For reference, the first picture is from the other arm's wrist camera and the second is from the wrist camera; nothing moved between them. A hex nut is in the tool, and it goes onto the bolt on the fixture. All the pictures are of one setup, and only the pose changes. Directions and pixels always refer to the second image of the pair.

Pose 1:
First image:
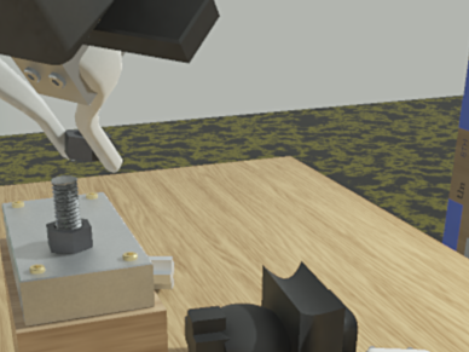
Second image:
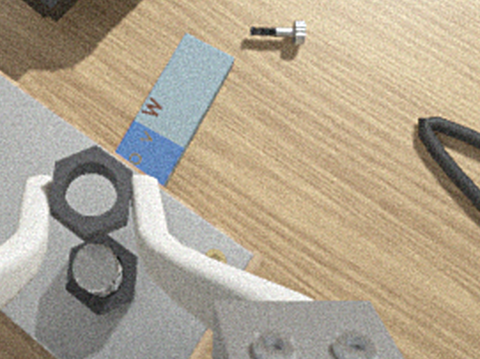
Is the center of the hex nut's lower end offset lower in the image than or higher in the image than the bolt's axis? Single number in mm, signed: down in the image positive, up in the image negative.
-11

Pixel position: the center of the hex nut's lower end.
[91, 199]

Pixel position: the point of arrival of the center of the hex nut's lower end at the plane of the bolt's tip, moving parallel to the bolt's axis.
[93, 203]

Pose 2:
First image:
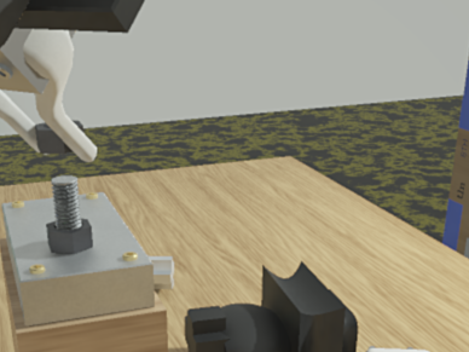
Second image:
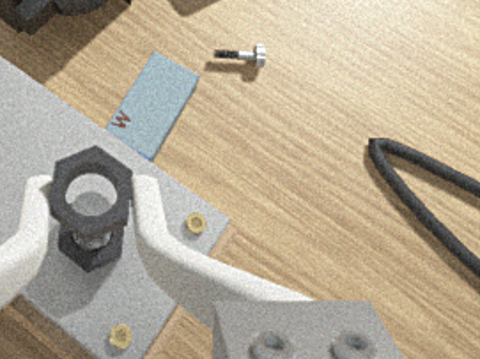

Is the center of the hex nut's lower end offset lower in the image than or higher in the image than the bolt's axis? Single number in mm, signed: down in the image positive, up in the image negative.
0

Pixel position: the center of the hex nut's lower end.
[91, 199]

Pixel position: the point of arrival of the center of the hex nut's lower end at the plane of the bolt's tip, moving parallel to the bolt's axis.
[91, 211]

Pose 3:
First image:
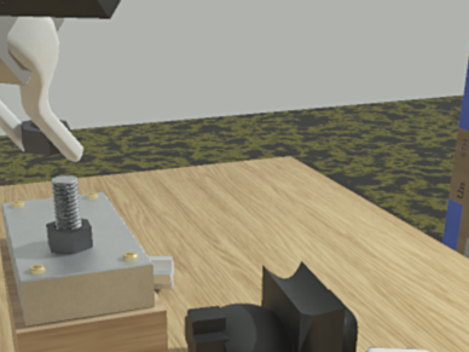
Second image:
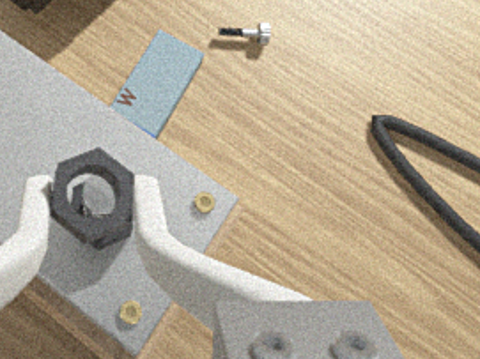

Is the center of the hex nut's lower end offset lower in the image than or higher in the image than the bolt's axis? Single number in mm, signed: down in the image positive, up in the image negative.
3

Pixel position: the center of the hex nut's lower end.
[89, 199]

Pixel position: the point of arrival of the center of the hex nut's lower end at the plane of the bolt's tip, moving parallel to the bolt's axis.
[89, 211]

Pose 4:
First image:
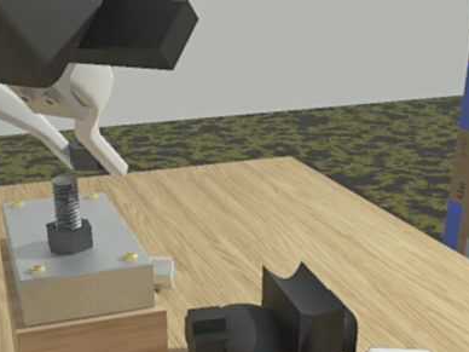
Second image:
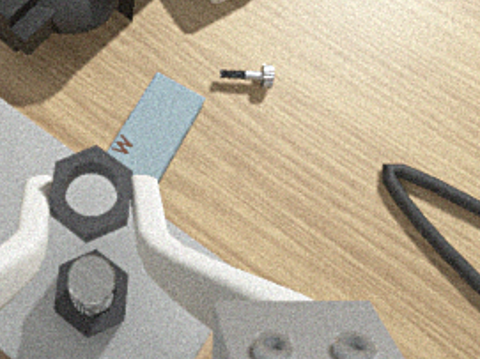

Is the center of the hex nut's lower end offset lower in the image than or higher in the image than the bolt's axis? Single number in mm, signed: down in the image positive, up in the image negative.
-13

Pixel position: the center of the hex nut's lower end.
[91, 199]

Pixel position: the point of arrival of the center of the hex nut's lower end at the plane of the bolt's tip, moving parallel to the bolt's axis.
[91, 200]

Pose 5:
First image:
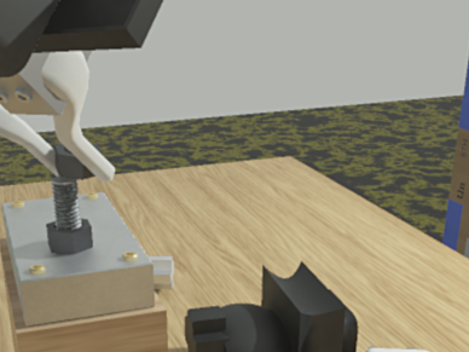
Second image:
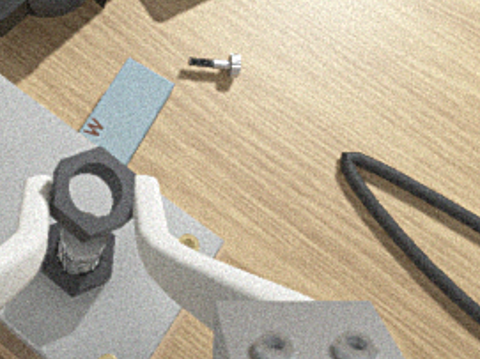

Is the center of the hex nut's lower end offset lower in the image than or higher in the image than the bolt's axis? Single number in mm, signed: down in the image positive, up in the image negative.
-6

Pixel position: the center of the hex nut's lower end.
[87, 199]

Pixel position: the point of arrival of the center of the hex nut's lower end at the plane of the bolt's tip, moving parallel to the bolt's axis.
[86, 200]

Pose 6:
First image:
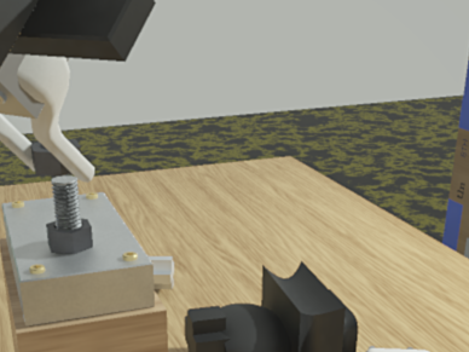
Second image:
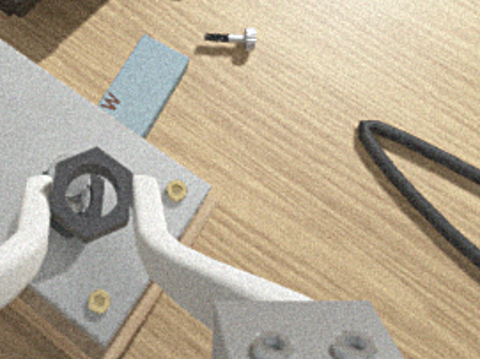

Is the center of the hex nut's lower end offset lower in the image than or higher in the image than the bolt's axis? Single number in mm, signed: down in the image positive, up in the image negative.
6

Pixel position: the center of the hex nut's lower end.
[90, 199]

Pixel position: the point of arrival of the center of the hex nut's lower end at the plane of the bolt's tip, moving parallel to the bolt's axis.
[90, 207]
